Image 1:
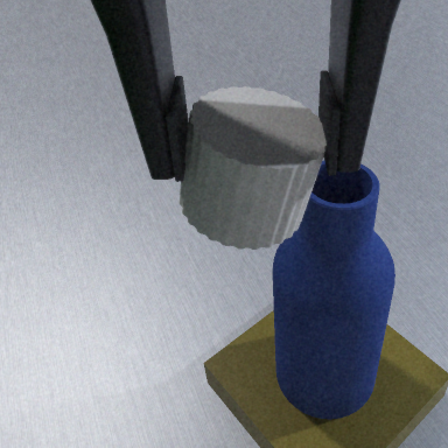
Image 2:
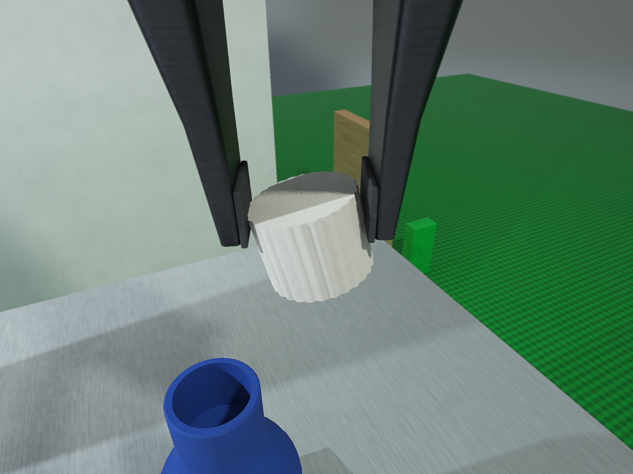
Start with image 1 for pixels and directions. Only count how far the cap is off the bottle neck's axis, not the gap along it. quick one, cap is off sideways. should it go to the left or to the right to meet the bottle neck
to the right
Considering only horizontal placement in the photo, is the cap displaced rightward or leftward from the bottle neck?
It's displaced leftward.
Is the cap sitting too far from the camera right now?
No
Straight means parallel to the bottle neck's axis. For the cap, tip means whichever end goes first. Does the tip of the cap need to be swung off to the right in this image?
Yes.
